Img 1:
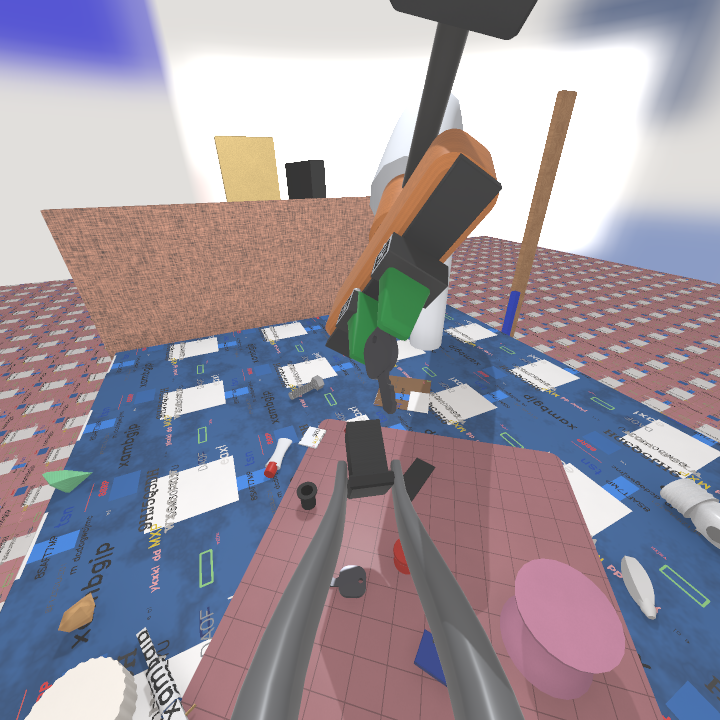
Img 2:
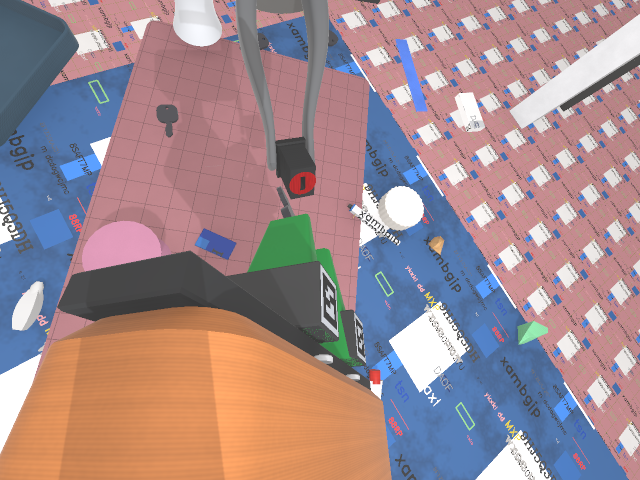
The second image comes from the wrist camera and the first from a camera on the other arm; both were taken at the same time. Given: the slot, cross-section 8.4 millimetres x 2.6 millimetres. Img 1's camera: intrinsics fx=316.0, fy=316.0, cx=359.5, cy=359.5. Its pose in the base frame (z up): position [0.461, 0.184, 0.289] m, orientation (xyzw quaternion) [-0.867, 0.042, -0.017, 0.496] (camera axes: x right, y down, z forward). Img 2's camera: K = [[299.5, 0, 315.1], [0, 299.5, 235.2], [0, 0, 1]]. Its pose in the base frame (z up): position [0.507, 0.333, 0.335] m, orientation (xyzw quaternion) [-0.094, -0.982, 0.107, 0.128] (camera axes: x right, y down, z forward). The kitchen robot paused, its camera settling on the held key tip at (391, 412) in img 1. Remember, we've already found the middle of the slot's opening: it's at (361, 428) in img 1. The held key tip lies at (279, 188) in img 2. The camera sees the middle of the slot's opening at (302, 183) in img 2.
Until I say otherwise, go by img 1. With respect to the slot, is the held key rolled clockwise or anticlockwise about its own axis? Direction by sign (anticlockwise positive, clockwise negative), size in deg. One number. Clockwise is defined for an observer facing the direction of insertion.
23.4

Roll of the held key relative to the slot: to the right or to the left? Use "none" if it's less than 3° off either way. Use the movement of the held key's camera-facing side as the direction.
Right

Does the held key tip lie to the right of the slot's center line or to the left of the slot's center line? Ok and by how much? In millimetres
13 mm right

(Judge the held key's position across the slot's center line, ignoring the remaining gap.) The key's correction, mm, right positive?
-13 mm

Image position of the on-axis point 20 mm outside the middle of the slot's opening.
(355, 384)

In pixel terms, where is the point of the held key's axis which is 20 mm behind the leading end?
(383, 370)

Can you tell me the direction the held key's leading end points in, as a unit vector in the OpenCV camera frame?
[0.13, 0.85, -0.51]

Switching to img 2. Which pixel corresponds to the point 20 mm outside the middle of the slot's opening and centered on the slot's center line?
(316, 211)

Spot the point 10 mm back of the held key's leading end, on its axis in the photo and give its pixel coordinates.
(285, 202)

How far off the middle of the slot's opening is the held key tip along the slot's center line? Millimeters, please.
4 mm

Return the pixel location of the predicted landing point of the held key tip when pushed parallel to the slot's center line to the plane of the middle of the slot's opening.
(277, 182)

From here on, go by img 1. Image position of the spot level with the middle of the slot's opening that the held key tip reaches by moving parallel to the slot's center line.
(393, 422)
